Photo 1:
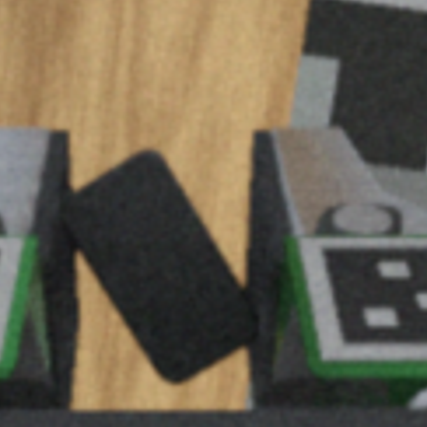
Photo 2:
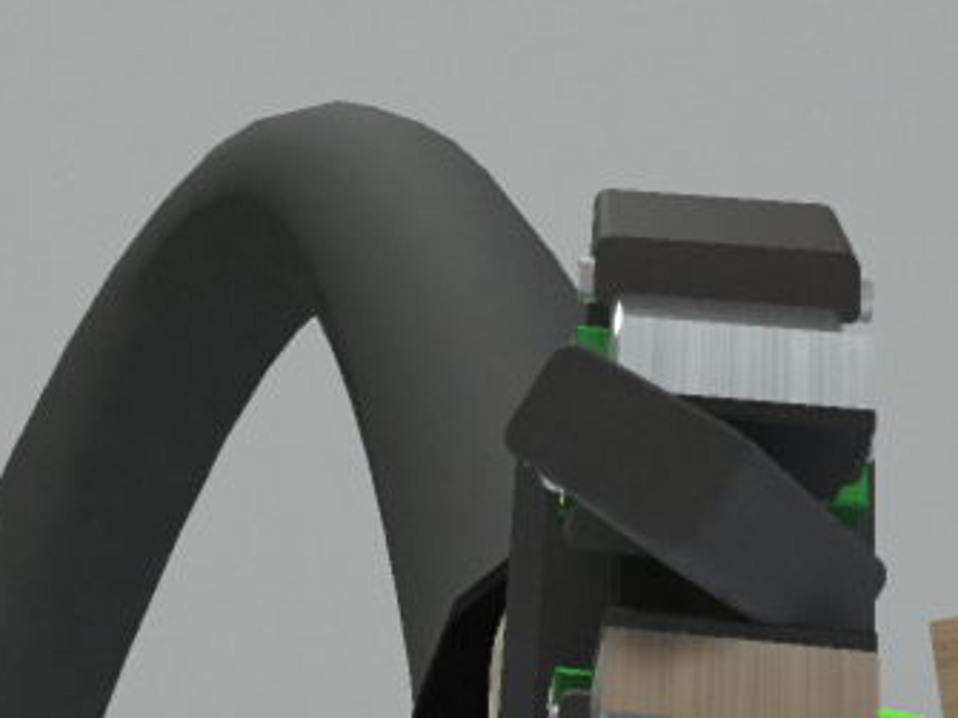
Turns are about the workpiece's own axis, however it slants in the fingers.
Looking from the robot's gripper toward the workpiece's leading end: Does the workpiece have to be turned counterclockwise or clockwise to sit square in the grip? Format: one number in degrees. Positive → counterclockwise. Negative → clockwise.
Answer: -32
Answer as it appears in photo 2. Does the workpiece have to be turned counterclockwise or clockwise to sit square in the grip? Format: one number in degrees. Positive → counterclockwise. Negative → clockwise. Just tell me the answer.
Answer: 32
